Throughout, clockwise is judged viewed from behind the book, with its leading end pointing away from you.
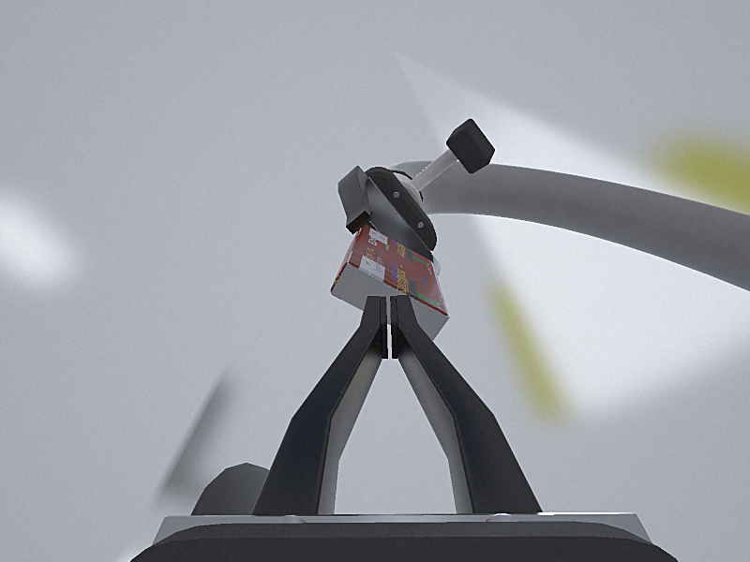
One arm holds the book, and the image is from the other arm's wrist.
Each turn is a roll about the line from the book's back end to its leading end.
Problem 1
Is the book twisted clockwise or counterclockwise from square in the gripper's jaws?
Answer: Clockwise
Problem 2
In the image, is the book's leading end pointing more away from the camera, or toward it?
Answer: Toward
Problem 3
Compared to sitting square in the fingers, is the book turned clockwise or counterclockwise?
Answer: Clockwise
